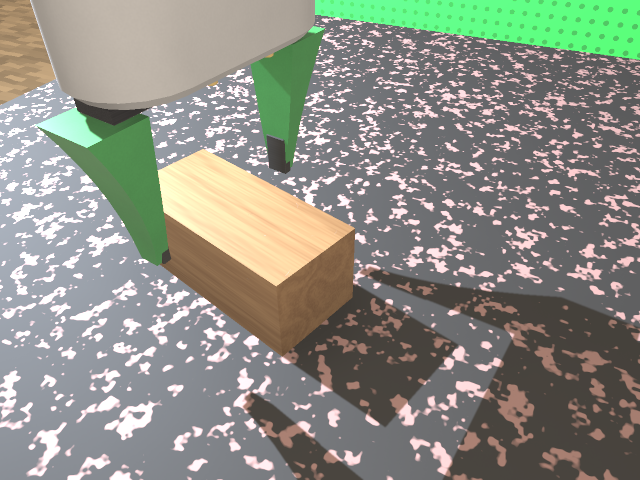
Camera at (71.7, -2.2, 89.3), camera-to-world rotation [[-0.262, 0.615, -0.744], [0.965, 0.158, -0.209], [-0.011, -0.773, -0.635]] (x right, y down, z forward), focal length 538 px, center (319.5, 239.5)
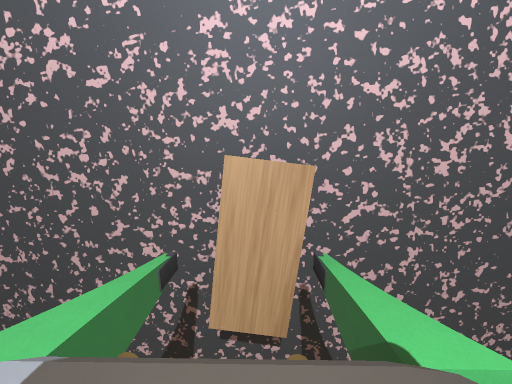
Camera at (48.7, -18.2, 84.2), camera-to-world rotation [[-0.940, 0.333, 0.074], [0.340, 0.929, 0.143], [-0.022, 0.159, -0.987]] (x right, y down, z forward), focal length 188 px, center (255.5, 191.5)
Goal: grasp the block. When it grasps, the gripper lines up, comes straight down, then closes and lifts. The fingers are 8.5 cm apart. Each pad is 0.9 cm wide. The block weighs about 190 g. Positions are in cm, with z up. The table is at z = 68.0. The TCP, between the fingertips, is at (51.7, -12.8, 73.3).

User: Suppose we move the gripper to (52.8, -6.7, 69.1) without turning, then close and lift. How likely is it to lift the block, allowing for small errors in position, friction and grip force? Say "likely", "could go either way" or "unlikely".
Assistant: could go either way
